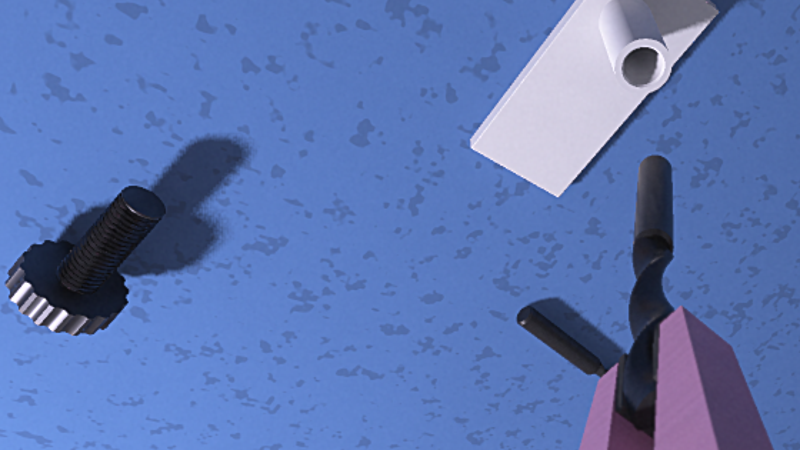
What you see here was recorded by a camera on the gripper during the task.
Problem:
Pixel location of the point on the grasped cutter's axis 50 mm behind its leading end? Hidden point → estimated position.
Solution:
(652,264)
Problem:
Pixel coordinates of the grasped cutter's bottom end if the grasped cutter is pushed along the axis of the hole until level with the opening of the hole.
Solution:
(633,109)
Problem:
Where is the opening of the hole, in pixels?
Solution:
(643,67)
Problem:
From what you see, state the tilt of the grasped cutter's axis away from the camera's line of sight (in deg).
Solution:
21 degrees
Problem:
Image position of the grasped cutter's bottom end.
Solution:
(655,170)
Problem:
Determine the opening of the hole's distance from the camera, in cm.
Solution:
22.2 cm
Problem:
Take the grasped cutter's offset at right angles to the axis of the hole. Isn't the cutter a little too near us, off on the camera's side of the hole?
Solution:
No
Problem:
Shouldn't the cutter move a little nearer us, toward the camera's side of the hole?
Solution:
Yes
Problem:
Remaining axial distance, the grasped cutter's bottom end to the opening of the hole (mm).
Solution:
29 mm
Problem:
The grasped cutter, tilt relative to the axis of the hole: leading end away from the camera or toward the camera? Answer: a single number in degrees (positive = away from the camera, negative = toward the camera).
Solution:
17
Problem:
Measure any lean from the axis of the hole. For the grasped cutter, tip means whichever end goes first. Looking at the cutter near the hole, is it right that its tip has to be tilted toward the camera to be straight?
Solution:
Yes
